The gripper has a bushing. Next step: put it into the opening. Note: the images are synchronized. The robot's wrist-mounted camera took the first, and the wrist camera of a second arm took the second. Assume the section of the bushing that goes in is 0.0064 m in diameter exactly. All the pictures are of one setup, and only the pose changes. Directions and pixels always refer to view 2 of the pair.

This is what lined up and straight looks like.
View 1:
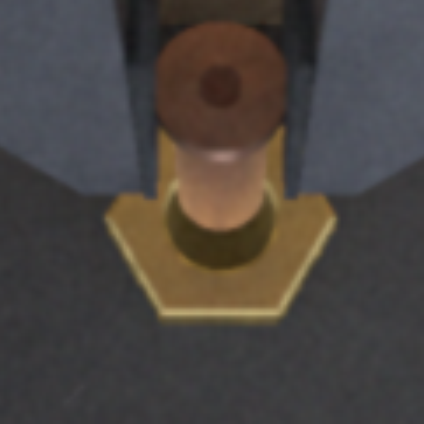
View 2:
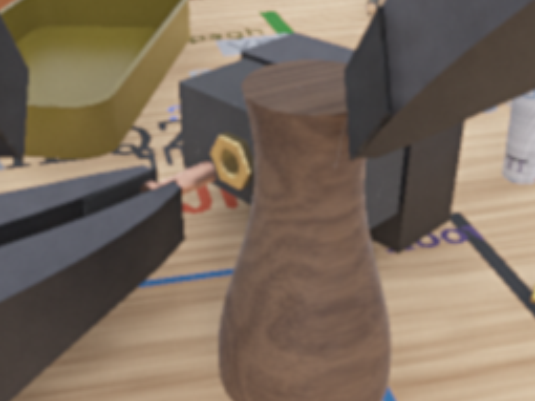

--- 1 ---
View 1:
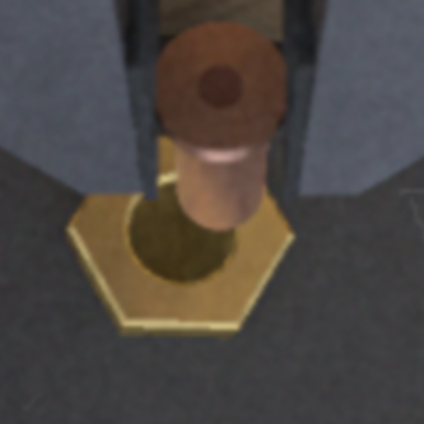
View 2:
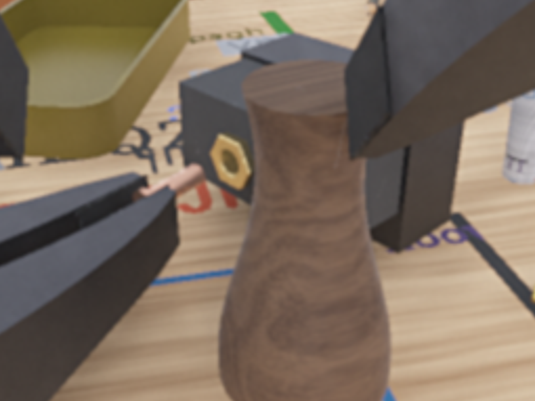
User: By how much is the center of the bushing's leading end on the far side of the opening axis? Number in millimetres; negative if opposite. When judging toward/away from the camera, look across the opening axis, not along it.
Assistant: 1.5
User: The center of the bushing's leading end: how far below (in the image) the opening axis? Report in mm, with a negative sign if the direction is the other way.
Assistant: -0.8
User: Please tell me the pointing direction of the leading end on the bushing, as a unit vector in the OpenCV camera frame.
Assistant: [0.70, -0.39, 0.60]

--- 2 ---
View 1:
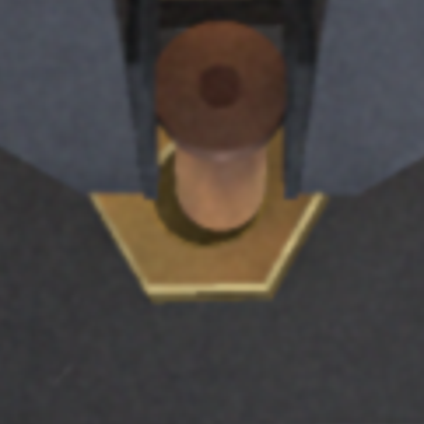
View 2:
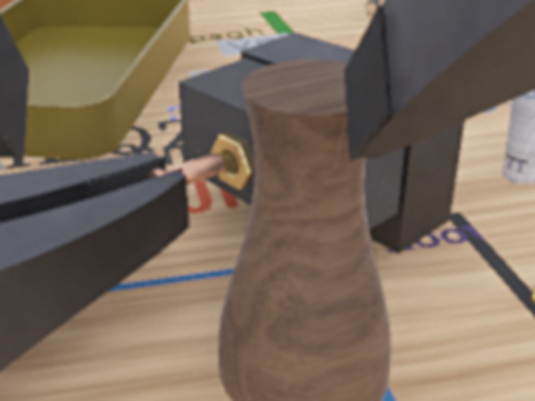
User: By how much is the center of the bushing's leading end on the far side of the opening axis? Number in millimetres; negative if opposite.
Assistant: 0.6
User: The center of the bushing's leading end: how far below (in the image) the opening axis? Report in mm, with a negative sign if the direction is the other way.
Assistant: -1.4
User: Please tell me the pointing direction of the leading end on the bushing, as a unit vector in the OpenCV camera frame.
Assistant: [0.83, -0.31, 0.46]

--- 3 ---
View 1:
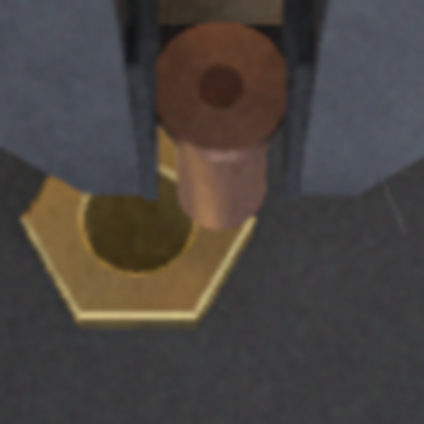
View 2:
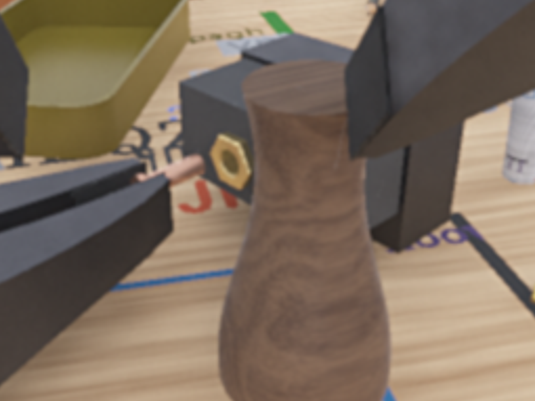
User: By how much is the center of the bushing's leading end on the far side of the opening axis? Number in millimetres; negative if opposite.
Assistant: 5.4
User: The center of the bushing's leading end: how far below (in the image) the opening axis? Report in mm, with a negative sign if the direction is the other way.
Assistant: -3.3
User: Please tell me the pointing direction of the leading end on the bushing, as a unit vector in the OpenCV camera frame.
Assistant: [0.78, -0.35, 0.52]

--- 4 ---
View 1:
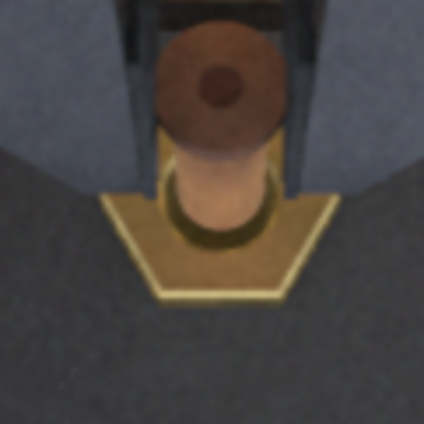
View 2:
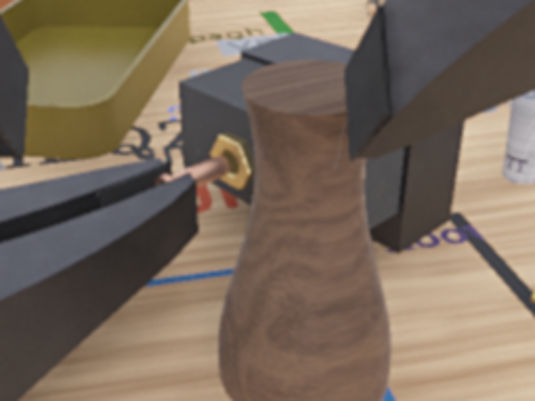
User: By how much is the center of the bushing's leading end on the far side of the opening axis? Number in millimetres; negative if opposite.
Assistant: -0.1
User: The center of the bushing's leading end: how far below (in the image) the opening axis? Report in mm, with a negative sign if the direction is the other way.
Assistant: -0.2
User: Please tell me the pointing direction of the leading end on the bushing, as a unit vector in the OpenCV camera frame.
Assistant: [0.78, -0.35, 0.52]

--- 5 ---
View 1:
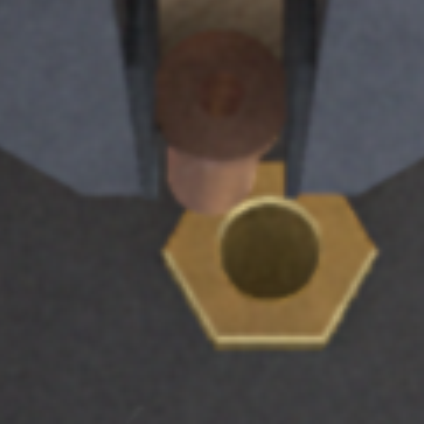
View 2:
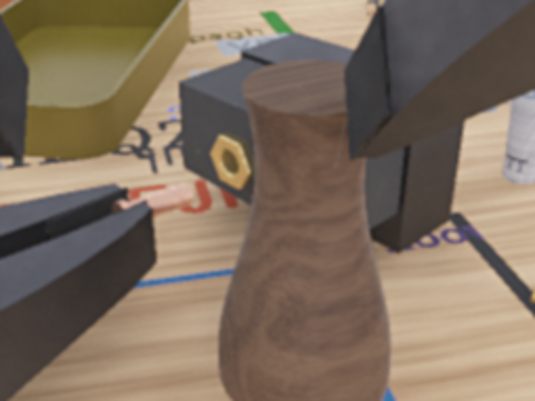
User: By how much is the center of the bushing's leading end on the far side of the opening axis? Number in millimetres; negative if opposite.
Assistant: -3.6
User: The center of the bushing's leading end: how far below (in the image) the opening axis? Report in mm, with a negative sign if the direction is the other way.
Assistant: 3.2
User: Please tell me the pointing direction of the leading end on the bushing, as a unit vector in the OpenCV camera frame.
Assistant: [0.80, -0.27, 0.54]
